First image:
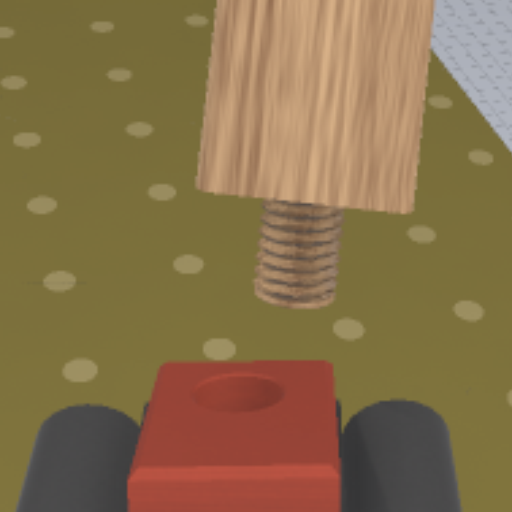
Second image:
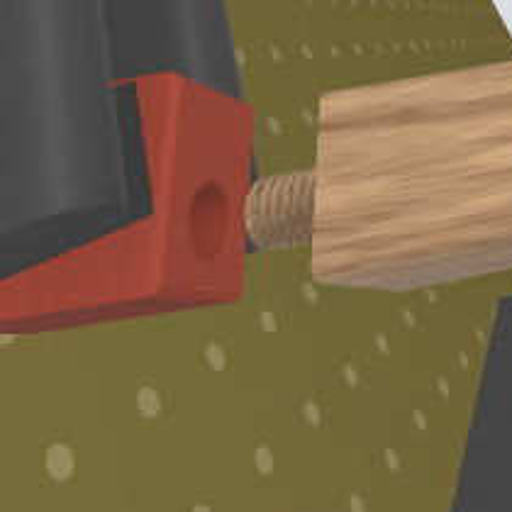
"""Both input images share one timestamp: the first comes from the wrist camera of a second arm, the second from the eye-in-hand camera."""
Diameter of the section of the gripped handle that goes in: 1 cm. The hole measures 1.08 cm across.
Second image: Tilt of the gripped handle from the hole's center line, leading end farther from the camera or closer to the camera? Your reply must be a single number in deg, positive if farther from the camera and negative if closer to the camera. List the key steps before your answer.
If it were straight, the gripped handle would be seen about 62° from end-on
It's seen about 56° from end-on
Its tail end leans 62 - 56 = 6° closer to the camera, so its leading end points farther from the camera
Answer: 6

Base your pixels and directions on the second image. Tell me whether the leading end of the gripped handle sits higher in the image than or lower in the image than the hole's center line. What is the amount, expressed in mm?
lower, 0.2 mm

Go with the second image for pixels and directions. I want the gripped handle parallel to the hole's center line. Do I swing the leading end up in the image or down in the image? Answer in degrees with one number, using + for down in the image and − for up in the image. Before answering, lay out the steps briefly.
Leading end at [265, 213]
30 mm back along its center line: [469, 174]
If it were straight, that would be at [478, 179]
The difference has a component of 5.4 px up in the image
At about 7.67 px/mm, that's 5.4 / 7.67 = 0.7 mm
Its tail end leans asin(0.7 / 30) = 1° that way, so its leading end points down in the image
Answer: -1

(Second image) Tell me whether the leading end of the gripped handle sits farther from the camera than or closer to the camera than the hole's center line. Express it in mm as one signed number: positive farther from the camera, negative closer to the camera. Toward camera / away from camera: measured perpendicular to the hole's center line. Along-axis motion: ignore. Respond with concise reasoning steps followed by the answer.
The second image: leading end at [265, 213], hole at [211, 221]
The first image: leading end at [294, 295], hole at [238, 391]
Let g be the gap along the axis, d the offset away from the second image's camera, and s the offset downward in the second image
s ≈ 0.2 mm
In the second image it looks 6.6 mm out along the axis: 0.86 g + 0.51 d = 6.6
In the first image it looks 6.8 mm across the axis (right is positive): -0.99 d - 0.13 s = 6.8
Solving: g = 11.8 mm, d = -6.9 mm
Answer: -6.9
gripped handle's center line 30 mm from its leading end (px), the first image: [321, 43]
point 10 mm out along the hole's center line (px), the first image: [236, 313]
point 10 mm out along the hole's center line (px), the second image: [278, 210]
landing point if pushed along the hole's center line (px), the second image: [183, 227]
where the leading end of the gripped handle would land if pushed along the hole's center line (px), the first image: [295, 386]
